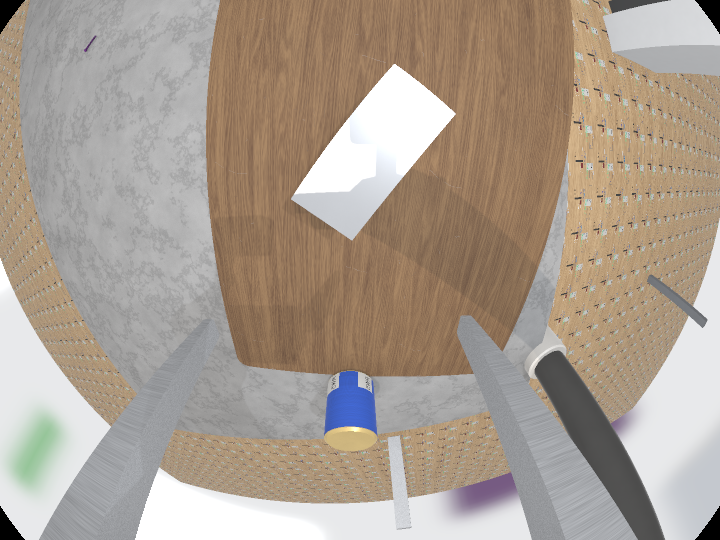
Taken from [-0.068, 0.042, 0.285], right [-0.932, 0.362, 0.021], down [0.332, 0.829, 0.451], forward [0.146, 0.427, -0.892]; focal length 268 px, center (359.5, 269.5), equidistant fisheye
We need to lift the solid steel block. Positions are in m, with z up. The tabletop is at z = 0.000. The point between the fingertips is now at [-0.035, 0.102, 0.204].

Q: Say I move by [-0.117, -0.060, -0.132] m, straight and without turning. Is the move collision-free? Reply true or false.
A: false

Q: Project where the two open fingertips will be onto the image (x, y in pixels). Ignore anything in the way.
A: [390, 107] and [508, 121]
